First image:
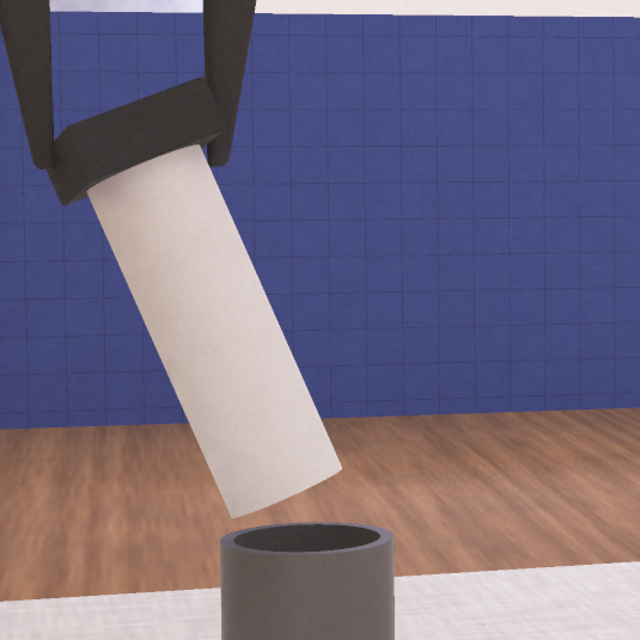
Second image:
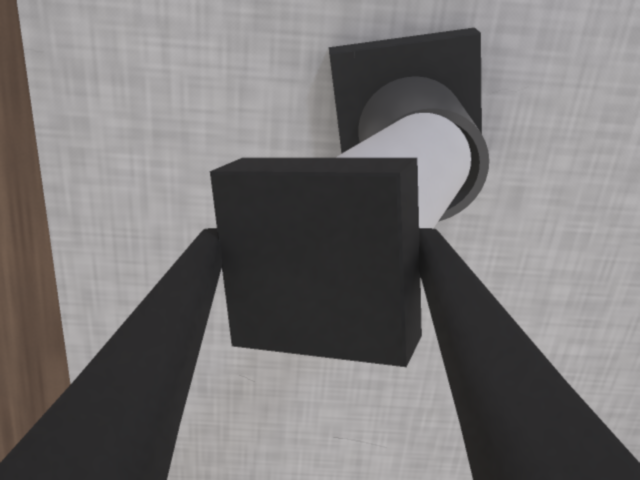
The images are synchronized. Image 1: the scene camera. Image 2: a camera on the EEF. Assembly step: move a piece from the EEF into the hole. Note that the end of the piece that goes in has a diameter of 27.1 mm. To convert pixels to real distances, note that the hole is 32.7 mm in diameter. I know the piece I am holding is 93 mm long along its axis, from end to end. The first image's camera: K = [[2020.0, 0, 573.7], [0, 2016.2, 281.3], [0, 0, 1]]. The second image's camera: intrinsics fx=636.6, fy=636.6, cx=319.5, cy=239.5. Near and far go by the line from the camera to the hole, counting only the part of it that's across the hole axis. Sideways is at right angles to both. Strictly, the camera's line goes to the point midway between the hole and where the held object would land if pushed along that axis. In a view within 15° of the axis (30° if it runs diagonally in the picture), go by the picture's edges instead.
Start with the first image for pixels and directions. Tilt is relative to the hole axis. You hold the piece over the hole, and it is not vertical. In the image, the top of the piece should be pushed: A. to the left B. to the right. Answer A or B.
B
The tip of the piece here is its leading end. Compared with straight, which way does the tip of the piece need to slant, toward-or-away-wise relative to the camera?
Away from the camera
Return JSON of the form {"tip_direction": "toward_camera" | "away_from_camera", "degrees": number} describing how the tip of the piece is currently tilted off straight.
{"tip_direction": "toward_camera", "degrees": 4}
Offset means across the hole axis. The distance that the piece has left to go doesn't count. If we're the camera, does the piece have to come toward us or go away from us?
toward us
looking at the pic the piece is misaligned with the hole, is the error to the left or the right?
to the left
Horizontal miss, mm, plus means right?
-4.4 mm
